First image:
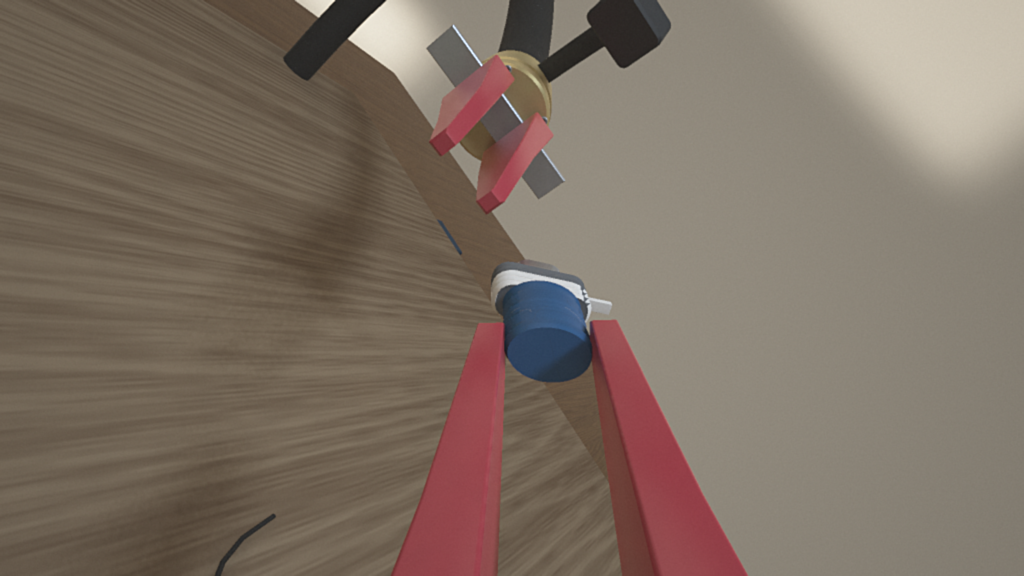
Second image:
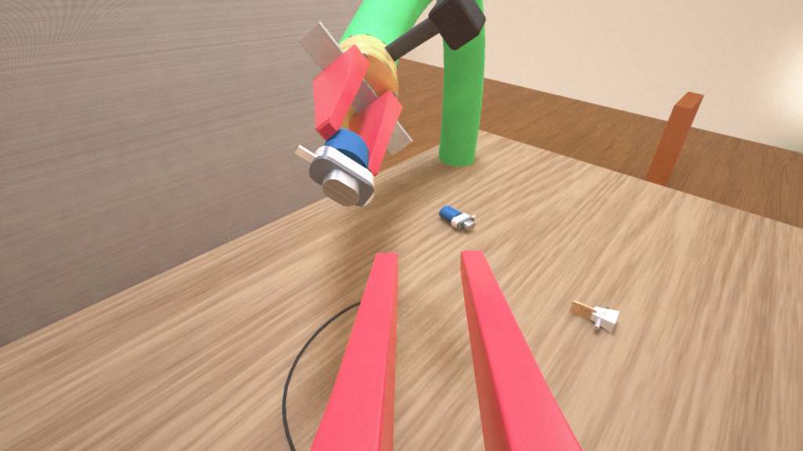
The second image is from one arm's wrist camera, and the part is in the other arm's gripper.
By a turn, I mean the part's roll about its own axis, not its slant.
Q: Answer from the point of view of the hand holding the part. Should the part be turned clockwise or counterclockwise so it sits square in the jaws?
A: Counterclockwise
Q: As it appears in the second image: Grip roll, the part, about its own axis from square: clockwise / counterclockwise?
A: Counterclockwise
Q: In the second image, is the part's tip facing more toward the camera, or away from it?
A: Toward
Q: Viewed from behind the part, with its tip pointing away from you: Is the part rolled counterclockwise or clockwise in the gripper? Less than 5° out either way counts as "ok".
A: Clockwise
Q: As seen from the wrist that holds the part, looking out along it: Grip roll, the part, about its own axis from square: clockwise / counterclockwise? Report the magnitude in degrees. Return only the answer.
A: Clockwise, 16°
